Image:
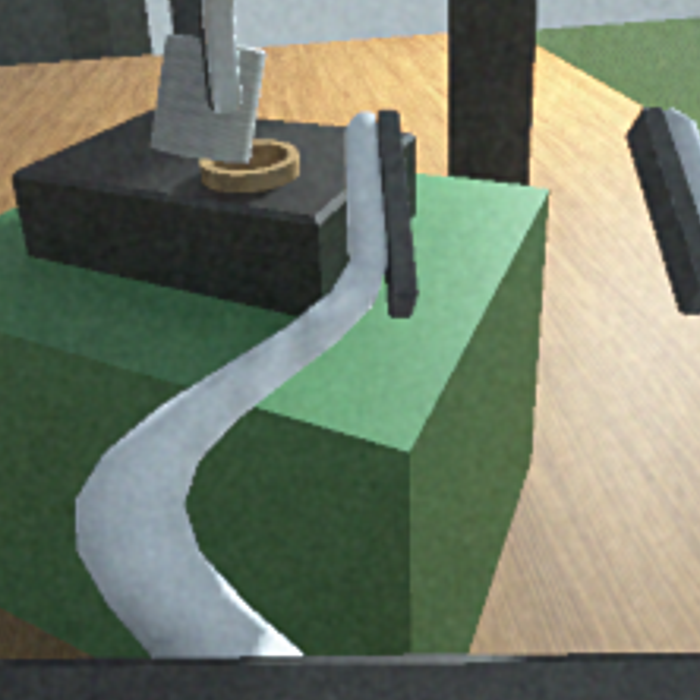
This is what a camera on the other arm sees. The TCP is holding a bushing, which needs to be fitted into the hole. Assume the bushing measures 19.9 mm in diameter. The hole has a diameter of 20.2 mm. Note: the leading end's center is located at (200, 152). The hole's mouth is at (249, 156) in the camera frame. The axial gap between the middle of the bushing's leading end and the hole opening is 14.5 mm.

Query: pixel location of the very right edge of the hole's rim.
(288, 152)

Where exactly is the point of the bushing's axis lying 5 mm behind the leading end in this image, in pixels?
(203, 128)

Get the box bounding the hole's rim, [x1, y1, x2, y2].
[209, 143, 288, 170]

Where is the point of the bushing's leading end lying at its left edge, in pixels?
(150, 145)

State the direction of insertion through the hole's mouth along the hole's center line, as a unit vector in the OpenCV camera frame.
[0.07, 0.92, 0.38]

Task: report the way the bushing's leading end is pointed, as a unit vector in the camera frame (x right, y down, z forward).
[-0.16, 0.98, 0.14]

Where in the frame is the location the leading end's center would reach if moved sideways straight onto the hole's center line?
(244, 100)

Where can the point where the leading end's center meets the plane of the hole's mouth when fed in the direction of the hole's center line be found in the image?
(208, 218)

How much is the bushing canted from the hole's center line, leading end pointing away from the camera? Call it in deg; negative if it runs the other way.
-12.9

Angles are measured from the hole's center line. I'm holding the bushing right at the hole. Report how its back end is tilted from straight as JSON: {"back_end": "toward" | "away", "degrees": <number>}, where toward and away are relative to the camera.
{"back_end": "away", "degrees": 12.9}

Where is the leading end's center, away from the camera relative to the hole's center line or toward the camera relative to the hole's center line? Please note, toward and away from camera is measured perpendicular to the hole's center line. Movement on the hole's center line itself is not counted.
Toward

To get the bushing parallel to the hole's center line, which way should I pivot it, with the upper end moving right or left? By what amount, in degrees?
Left, 14.5 degrees

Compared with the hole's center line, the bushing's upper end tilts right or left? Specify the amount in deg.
Right, 14.5 degrees

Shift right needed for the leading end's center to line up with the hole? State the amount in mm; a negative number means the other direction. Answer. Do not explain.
10.7
